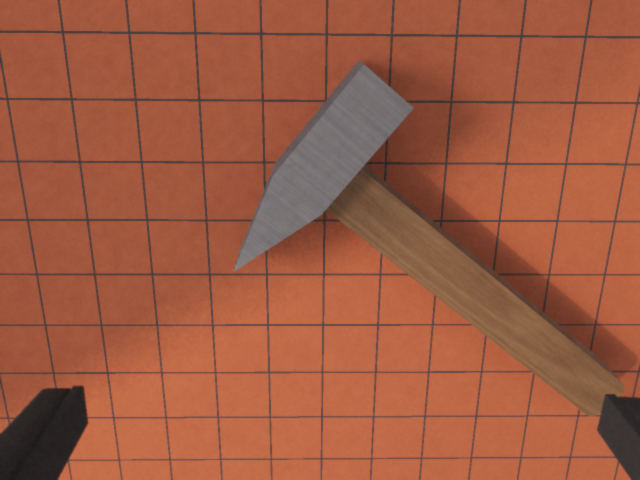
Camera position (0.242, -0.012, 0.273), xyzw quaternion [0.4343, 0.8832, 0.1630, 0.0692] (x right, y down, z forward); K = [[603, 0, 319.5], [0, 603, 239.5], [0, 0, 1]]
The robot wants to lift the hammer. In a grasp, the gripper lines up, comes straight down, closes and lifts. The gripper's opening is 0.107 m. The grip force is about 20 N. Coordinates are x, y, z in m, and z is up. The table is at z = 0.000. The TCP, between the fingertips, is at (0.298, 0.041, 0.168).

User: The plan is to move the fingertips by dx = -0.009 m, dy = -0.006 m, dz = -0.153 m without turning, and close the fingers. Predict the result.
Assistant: It's held firmly, and lifts cleanly.

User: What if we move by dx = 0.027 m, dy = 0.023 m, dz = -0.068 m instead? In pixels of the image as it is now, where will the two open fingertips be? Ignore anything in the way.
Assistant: (176, 372) and (496, 377)
